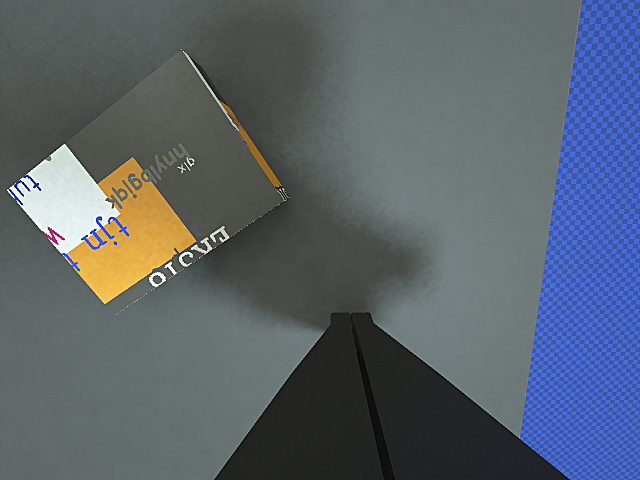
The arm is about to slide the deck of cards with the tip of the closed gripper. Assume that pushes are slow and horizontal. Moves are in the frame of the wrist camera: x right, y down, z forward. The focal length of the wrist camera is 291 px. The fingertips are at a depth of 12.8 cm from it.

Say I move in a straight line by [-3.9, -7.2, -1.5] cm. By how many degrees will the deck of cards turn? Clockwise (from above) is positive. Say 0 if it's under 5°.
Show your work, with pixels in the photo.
The push goes from [350, 332] to [255, 159].
In the photo, it goes mostly up.
The center of mass is at [157, 194].
The push's line passes right of the center of mass.
Pushing up, right of the center of mass, turns it counterclockwise.
Answer: -28
